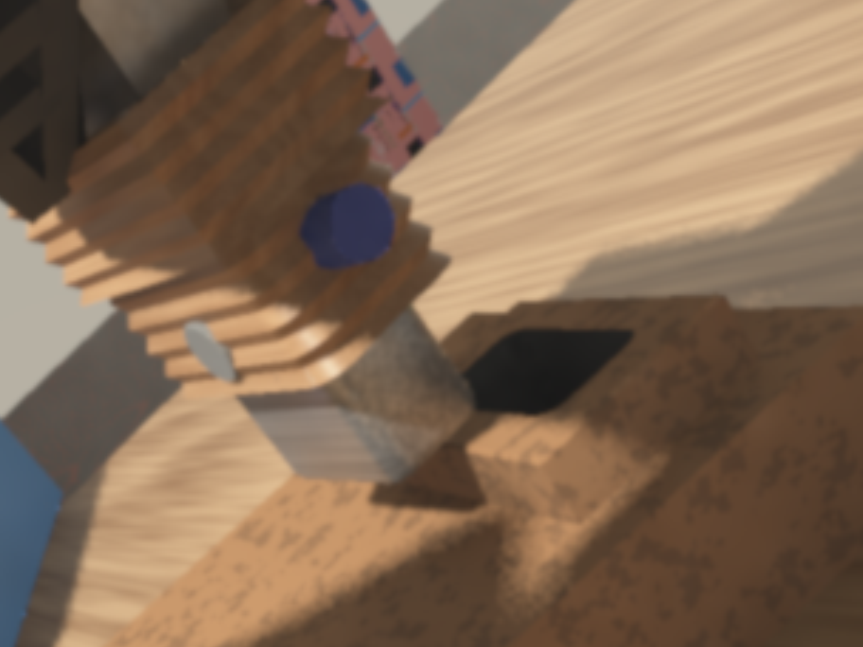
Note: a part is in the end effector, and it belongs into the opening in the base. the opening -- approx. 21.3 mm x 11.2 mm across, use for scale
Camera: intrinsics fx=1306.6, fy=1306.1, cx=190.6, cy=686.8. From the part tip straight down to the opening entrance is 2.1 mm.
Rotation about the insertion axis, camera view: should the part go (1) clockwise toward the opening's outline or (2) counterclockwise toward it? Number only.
1

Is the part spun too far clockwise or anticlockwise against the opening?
anticlockwise
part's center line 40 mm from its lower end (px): (106, 65)
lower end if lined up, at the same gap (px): (515, 351)
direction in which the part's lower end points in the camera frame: [0.62, 0.69, 0.38]
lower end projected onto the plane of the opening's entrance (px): (396, 459)

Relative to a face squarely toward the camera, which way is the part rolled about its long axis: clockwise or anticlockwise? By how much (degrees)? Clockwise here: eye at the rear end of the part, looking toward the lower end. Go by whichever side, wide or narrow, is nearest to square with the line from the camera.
anticlockwise, 24°
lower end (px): (383, 442)

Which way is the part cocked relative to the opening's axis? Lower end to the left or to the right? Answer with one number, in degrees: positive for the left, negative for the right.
-1
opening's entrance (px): (527, 369)
